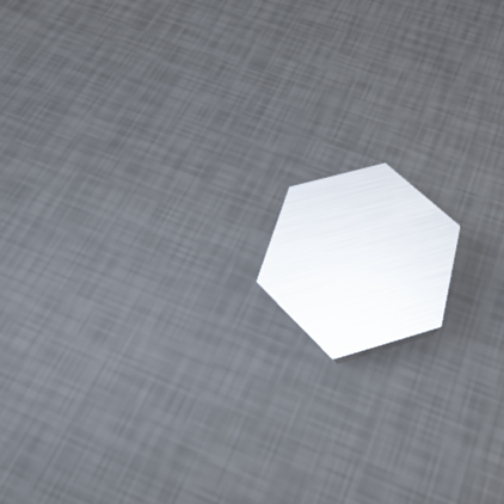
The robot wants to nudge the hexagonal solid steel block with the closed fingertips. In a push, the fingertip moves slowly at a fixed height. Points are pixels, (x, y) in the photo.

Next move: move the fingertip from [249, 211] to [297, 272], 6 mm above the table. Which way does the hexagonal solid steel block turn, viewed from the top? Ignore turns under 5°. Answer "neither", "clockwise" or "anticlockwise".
anticlockwise

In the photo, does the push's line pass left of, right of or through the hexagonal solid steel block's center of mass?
Left of it

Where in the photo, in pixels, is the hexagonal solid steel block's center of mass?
[361, 261]

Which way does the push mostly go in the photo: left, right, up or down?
down
